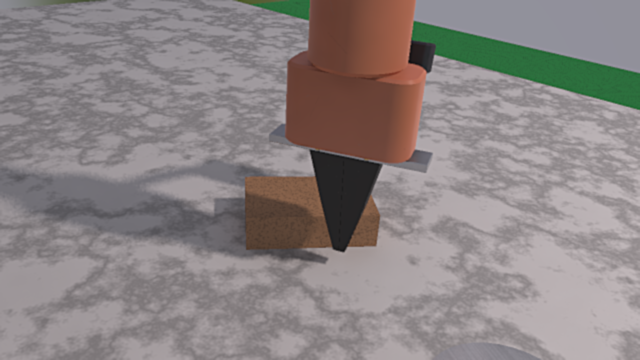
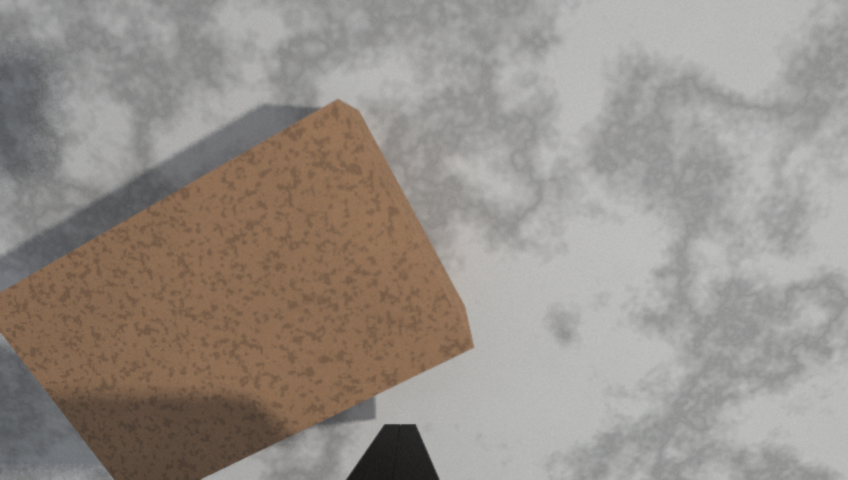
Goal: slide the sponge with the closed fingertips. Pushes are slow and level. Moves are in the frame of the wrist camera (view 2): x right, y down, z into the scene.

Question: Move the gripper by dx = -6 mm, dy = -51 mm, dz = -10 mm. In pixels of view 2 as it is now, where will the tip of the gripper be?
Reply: (377, 270)

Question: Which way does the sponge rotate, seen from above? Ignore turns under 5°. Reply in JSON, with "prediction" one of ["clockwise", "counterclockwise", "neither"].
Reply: {"prediction": "counterclockwise"}

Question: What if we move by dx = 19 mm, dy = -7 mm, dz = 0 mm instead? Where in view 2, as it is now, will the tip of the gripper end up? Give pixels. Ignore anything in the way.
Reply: (461, 410)

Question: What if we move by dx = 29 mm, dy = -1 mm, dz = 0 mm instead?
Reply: (494, 429)

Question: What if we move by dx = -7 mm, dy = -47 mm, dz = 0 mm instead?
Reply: (378, 281)
